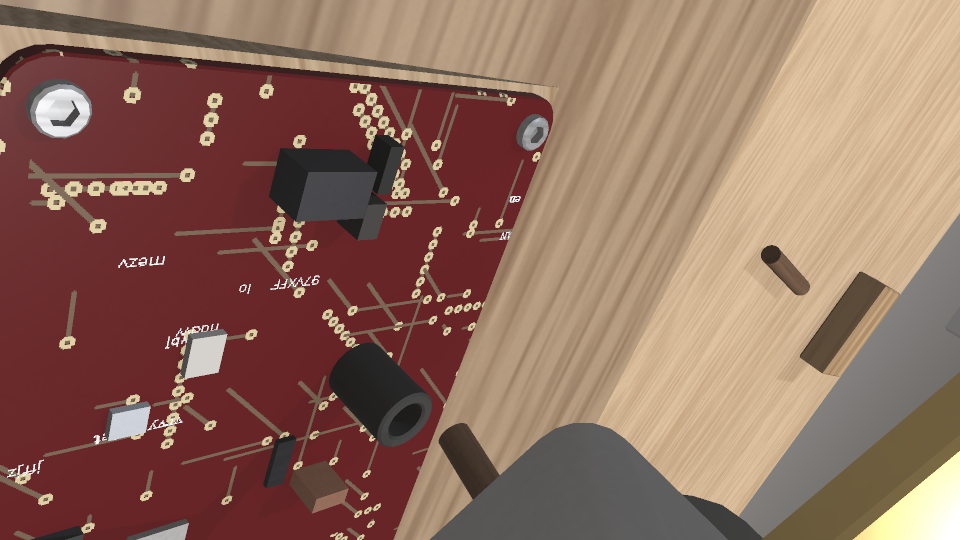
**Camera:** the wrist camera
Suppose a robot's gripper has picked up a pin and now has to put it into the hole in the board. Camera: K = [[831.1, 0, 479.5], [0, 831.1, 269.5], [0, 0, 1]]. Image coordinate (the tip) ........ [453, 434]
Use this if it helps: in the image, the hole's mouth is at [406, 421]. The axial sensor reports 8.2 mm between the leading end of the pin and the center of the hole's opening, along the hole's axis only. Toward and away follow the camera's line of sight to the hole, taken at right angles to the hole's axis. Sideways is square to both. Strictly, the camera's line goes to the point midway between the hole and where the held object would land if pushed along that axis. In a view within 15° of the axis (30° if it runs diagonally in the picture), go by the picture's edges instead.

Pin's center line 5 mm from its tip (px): [469, 460]
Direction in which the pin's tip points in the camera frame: [-0.48, -0.63, 0.61]
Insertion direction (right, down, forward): [-0.64, -0.52, 0.57]
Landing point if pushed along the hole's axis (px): [420, 401]

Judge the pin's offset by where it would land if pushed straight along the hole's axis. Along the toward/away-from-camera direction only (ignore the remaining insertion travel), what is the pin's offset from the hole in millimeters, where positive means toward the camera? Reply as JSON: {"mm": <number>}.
{"mm": 1.3}

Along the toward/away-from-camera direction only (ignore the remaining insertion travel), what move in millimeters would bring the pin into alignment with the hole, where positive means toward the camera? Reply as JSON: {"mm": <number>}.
{"mm": -1.3}

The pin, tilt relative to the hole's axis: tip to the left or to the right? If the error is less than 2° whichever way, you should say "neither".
Right

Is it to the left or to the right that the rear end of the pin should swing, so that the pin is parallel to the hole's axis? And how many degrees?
11° right
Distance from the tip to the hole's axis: 3.9 mm
